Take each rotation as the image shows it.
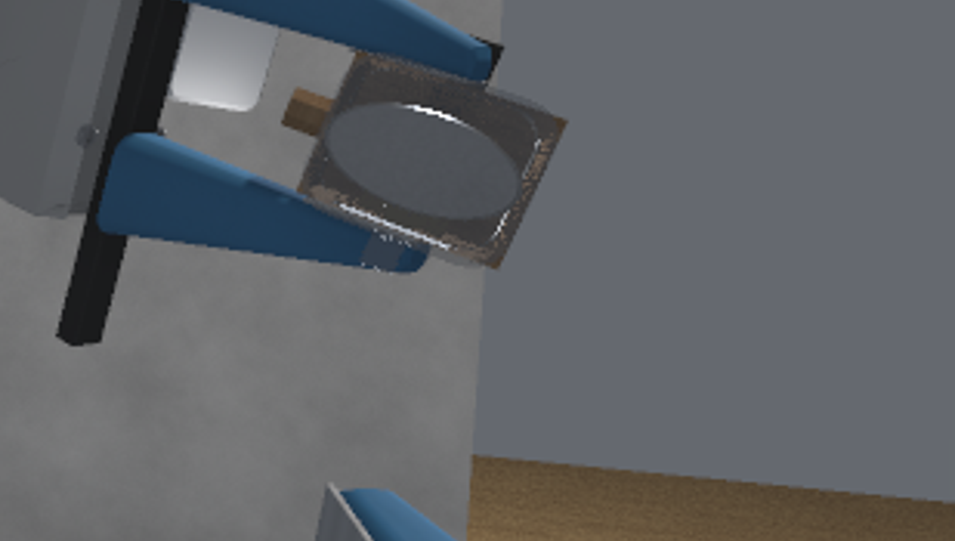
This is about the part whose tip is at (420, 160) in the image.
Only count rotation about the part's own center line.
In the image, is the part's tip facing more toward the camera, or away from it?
toward

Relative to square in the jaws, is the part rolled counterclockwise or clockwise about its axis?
clockwise
